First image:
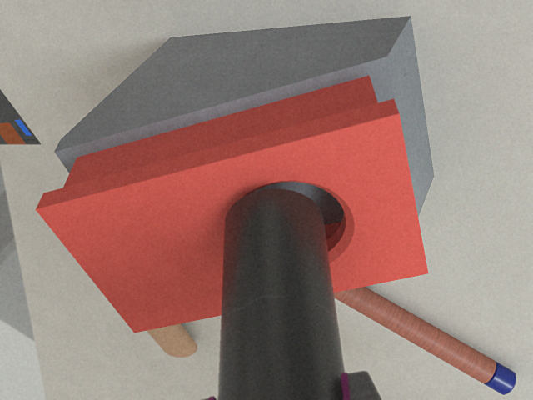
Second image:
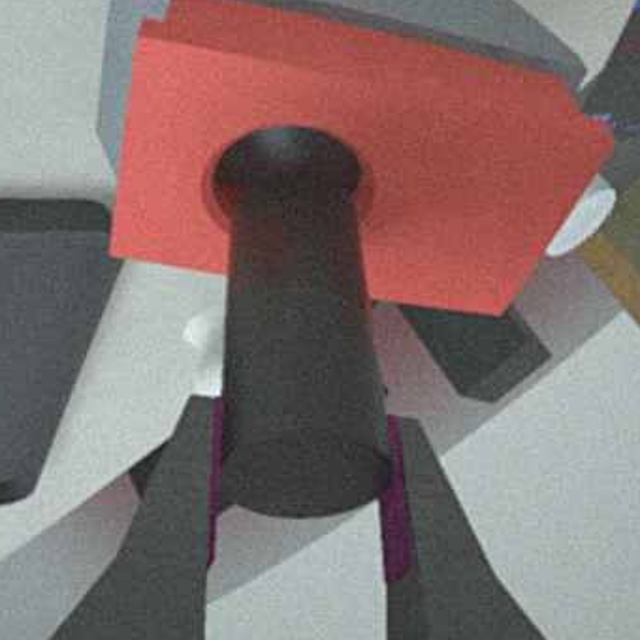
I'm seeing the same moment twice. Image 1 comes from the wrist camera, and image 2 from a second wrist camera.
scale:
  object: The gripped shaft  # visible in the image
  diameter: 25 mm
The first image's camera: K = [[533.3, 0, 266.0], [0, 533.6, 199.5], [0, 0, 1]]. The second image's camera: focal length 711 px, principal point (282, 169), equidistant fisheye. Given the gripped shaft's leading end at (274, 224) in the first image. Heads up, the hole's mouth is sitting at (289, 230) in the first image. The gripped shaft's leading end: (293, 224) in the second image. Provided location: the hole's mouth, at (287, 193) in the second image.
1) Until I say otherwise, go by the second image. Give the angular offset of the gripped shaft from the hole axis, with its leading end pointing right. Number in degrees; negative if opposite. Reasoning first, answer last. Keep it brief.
Leading end at (293, 224)
50 mm back along its center line: (304, 443)
If it were straight, that would be at (297, 456)
The difference has a component of 6.9 px right
At about 6.75 px/mm, that's 6.9 / 6.75 = 1.0 mm
Its tail end leans asin(1.0 / 50) = 1° that way, so its leading end points left
Answer: -1

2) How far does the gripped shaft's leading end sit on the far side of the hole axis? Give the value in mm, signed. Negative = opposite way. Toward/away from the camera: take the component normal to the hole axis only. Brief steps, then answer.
The second image: leading end at (293, 224), hole at (287, 193)
The first image: leading end at (274, 224), hole at (289, 230)
Let g be the gap along the axis, d the offset away from the second image's camera, and s the offset to the right in the second image
s ≈ 1.1 mm
In the second image it looks 6.2 mm out along the axis: 0.67 g + 0.74 d = 6.2
In the first image it looks -1.9 mm out along the axis: 0.69 g - 0.63 d + 0.35 s = -1.9
Solving: g = 2.4 mm, d = 6.2 mm
Answer: 6.2

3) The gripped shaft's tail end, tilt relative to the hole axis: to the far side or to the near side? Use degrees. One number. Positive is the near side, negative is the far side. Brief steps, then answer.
Leading end at (293, 224)
50 mm back along its center line: (304, 443)
If it were straight, that would be at (297, 456)
The difference has a component of 12.3 px to the near side
At about 2.97 px/mm, that's 12.3 / 2.97 = 4.1 mm
Its tail end leans asin(4.1 / 50) = 5° that way, so its leading end points to the far side
Answer: 5
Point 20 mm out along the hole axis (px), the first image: (292, 290)
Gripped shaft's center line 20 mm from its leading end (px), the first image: (277, 289)
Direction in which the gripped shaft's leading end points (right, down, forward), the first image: [-0.03, -0.71, 0.71]
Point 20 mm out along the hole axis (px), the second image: (288, 271)
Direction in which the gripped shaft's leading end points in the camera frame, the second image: [-0.02, -0.58, 0.81]
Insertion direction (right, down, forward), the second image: [0.00, -0.65, 0.76]
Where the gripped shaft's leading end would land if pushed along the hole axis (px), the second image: (293, 216)
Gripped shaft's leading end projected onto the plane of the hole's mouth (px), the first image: (273, 217)
